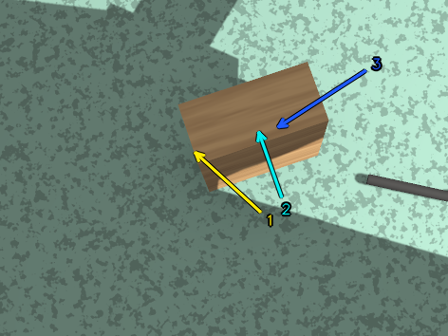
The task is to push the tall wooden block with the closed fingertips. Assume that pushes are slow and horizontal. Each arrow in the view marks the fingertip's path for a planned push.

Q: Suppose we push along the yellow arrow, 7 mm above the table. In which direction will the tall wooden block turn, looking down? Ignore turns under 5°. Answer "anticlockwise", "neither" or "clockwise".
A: clockwise
